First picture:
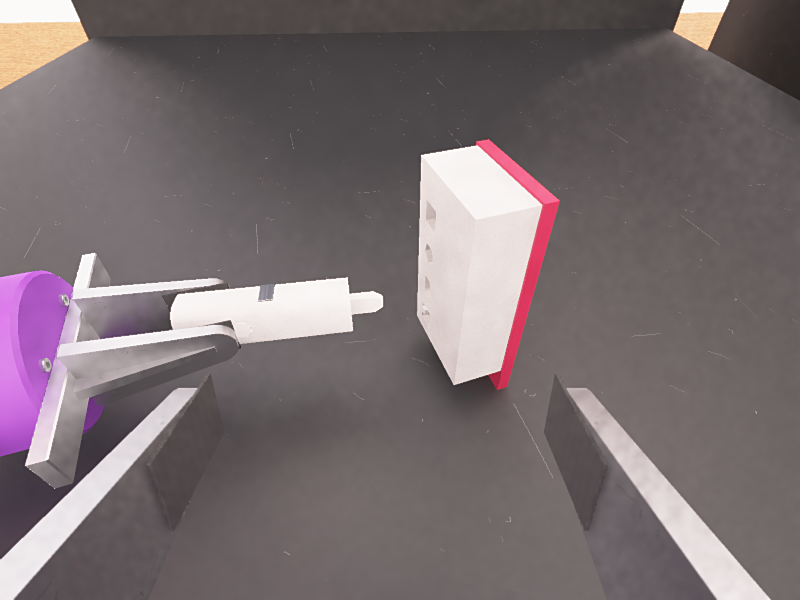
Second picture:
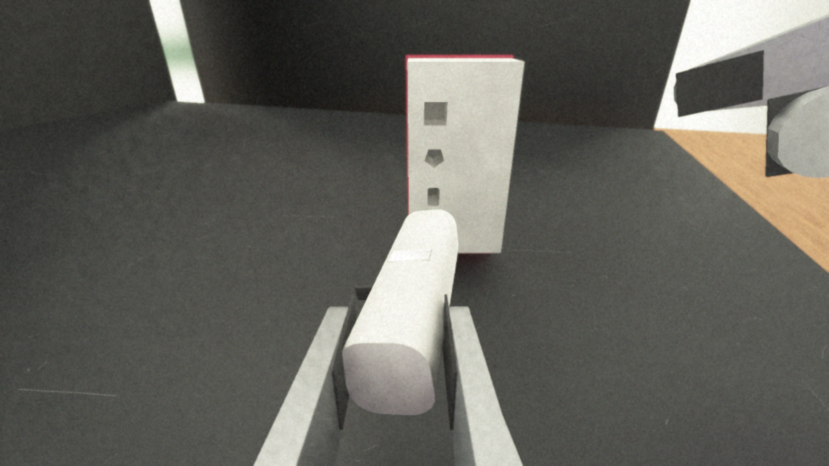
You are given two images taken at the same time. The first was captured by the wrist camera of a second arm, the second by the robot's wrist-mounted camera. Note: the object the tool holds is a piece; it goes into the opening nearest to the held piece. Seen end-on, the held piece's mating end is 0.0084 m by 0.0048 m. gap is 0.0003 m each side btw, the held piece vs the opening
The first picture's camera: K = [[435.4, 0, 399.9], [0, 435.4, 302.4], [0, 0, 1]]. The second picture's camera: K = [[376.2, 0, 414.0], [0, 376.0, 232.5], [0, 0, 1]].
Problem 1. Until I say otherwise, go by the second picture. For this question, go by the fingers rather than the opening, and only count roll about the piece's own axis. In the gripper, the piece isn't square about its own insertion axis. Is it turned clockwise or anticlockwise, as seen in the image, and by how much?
anticlockwise, 9°
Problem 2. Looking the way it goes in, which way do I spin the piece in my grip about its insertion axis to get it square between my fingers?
Clockwise
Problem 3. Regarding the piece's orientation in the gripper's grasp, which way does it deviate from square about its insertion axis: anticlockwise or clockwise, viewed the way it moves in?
Anticlockwise
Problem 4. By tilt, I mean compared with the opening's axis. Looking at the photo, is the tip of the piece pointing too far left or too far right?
It's pointing too far right.
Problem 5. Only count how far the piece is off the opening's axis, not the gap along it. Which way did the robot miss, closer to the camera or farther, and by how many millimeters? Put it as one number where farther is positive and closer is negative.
+1.8 mm
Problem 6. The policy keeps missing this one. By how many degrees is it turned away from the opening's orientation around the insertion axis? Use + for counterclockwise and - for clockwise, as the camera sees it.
9°
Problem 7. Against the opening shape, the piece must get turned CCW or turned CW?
CW
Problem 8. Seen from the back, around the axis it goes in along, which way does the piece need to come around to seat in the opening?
Clockwise
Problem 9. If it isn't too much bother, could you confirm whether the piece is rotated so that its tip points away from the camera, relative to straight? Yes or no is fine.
Yes
